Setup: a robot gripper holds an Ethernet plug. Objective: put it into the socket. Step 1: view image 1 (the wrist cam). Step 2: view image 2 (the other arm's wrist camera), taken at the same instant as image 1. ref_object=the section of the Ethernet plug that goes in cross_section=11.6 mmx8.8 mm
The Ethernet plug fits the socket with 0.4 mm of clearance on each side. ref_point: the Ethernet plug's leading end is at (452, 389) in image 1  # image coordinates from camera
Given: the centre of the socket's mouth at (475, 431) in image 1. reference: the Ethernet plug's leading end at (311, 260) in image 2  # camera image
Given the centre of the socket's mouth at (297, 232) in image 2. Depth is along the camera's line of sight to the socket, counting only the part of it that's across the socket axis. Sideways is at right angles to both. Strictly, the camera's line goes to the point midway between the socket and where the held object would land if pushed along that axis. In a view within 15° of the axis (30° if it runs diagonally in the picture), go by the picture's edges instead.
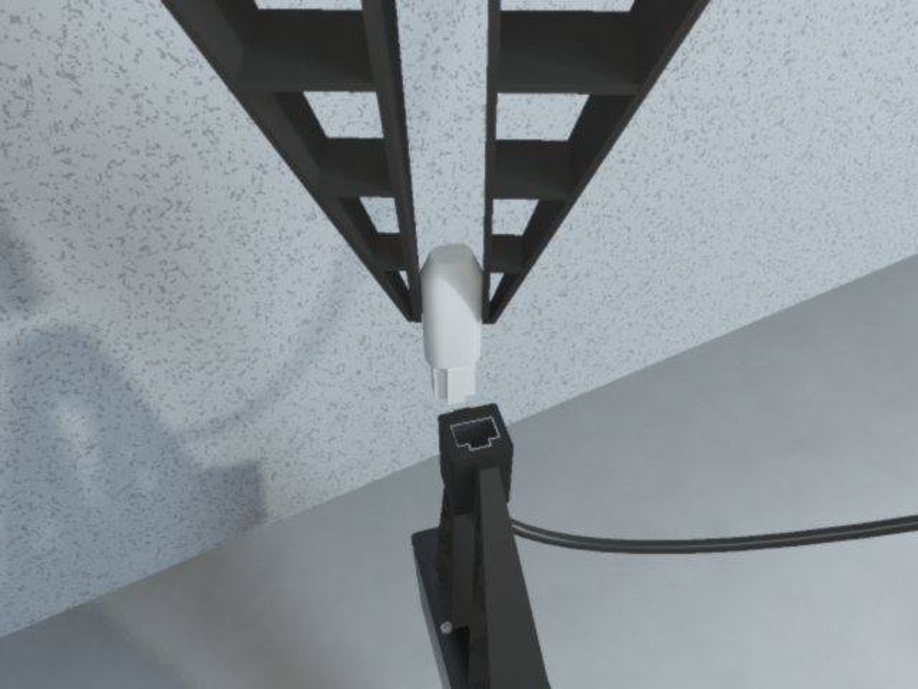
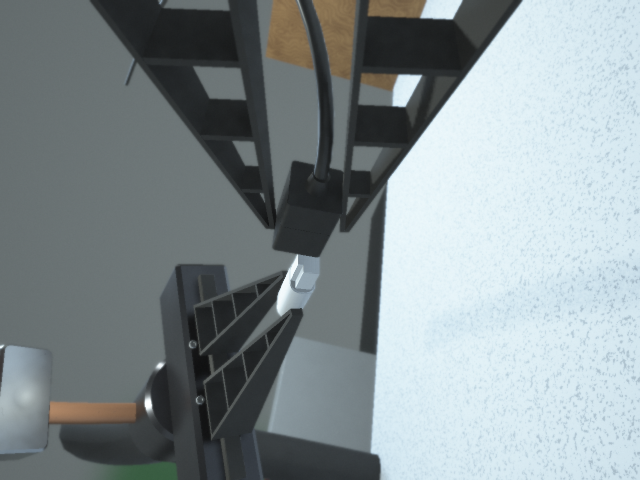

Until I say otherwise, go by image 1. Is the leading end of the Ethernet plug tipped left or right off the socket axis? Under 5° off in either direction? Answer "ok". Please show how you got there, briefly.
Leading end at (452, 389)
30 mm back along its center line: (452, 314)
If it were straight, that would be at (451, 313)
The difference has a component of 1.0 px right
At about 3.83 px/mm, that's 1.0 / 3.83 = 0.3 mm
Its rear end leans asin(0.3 / 30) = 1° that way, so its leading end points left
=> ok
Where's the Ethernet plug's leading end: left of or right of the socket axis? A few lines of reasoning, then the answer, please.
Leading end at (452, 389), socket at (475, 431)
Gap along the axis ≈ 11.0 mm
Pushed straight in, it lands at (453, 413)
Its miss has a component of 21.7 px left
Scale that way ≈ 3.33 px/mm
Offset = 21.7 / 3.33 = 6.5 mm
=> left
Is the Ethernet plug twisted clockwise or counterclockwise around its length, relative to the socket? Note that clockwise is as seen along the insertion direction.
clockwise
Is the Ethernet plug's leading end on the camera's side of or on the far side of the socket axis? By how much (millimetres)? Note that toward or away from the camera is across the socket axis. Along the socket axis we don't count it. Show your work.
Image 1: leading end at (452, 389), socket at (475, 431)
Image 2: leading end at (311, 260), socket at (297, 232)
Let g be the gap along the axis, d the offset away from image 1's camera, and s the offset to the right in image 1
s ≈ -6.5 mm
In image 1 it looks 12.0 mm out along the axis: 0.61 g + 0.79 d + 0.02 s = 12.0
In image 2 it looks 8.0 mm out along the axis: 0.56 g - 0.41 d - 0.72 s = 8.0
Solving: g = 11.0 mm, d = 6.9 mm
=> far side, 6.9 mm
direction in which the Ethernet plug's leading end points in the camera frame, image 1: [0.00, 0.70, 0.71]
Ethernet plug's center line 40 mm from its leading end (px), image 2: (290, 300)
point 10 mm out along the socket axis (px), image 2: (292, 245)
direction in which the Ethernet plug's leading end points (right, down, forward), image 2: [0.26, -0.50, -0.83]
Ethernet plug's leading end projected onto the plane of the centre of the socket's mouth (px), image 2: (318, 246)
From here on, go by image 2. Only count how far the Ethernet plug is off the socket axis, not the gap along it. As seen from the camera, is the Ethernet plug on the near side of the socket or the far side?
near
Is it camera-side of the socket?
Yes.
